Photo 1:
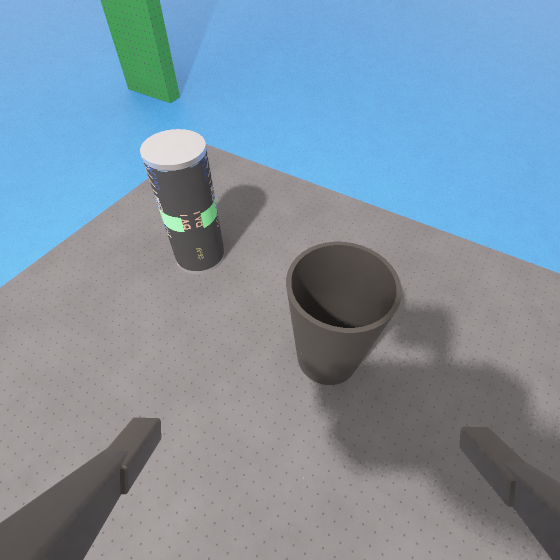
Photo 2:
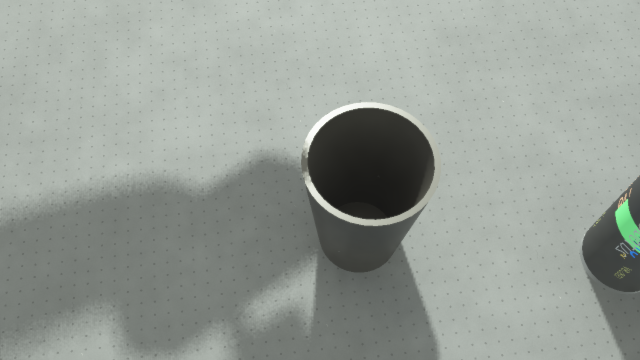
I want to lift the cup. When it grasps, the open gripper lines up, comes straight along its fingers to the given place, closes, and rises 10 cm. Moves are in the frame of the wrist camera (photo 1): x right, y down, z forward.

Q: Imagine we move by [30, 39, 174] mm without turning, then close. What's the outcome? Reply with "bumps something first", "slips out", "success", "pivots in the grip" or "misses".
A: misses
